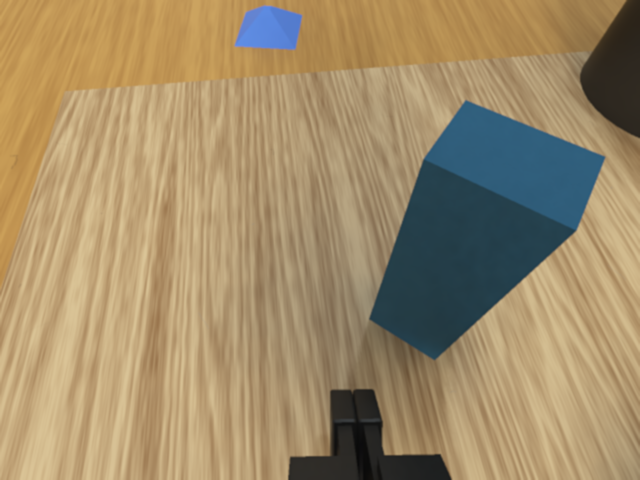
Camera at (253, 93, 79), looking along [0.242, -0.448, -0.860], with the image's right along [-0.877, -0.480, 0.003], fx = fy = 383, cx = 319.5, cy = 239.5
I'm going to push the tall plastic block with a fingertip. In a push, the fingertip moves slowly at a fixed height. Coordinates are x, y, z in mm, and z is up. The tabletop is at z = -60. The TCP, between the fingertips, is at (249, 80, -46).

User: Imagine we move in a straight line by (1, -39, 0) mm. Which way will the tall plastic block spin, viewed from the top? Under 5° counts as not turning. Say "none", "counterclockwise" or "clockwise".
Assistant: clockwise

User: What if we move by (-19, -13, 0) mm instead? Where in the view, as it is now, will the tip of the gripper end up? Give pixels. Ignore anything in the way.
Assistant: (427, 418)
